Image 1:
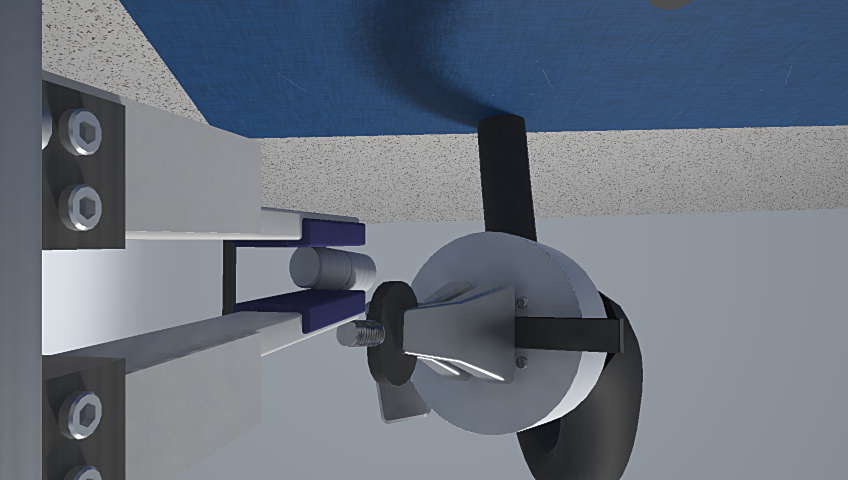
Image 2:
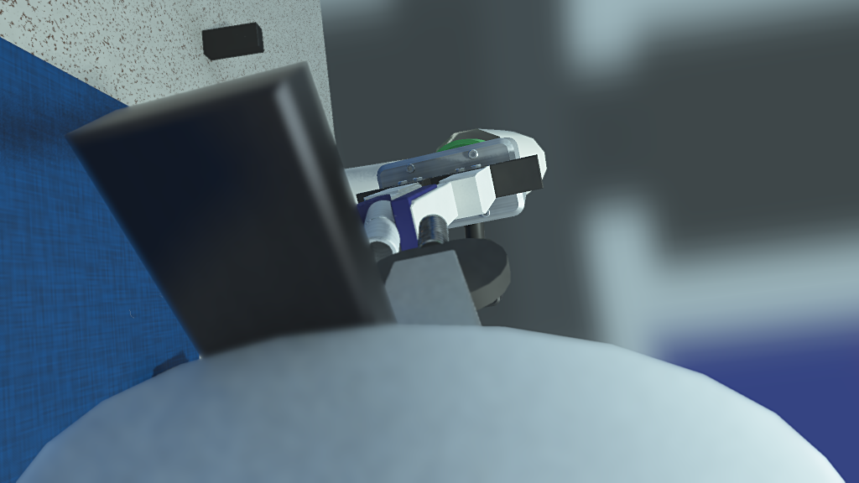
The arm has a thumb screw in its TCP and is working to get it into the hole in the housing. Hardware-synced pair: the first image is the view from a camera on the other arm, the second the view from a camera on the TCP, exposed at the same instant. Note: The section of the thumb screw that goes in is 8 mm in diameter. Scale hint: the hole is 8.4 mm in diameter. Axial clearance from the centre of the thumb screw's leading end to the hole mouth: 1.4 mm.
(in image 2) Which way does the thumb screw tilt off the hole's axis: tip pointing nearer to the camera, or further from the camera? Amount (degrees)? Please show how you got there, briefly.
Tip at [433, 226]
10 mm back along its center line: [433, 244]
If it were straight, that would be at [433, 245]
The difference has a component of 0.9 px nearer to the camera
At about 3.48 px/mm, that's 0.9 / 3.48 = 0.3 mm
Its rear end leans asin(0.3 / 10) = 2° that way, so its tip points further from the camera
Final answer: 2° further
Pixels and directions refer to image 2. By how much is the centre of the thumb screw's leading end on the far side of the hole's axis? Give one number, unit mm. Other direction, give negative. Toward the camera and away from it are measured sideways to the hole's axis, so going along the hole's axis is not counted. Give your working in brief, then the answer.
Tip at [433, 226], hole at [377, 254]
Gap along the axis ≈ 1.4 mm
Pushed straight in, it lands at [433, 224]
Its miss has a component of 34.5 px nearer to the camera
Scale that way ≈ 3.18 px/mm
Offset = 34.5 / 3.18 = 10.8 mm
Final answer: -10.8
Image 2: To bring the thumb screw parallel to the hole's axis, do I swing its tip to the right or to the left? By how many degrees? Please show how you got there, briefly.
Tip at [433, 226]
10 mm back along its center line: [433, 244]
If it were straight, that would be at [433, 245]
The difference has a component of 0.5 px to the left
At about 4.01 px/mm, that's 0.5 / 4.01 = 0.1 mm
Its rear end leans asin(0.1 / 10) = 1° that way, so its tip points to the right
Final answer: 1° left
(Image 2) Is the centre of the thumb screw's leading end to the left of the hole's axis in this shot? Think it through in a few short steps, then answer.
Tip at [433, 226], hole at [377, 254]
Gap along the axis ≈ 1.4 mm
Pushed straight in, it lands at [433, 224]
Its miss has a component of 52.6 px to the right
Scale that way ≈ 3.66 px/mm
Offset = 52.6 / 3.66 = 14.4 mm
Final answer: No
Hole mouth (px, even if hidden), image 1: [361, 273]
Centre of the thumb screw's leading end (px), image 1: [346, 333]
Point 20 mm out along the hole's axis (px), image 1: [399, 278]
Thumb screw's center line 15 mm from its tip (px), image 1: [375, 333]
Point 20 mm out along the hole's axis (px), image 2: [370, 296]
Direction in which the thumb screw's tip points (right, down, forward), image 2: [0.01, -0.47, 0.88]
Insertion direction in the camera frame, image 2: [0.00, -0.49, 0.87]
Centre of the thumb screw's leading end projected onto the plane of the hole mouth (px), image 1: [343, 333]
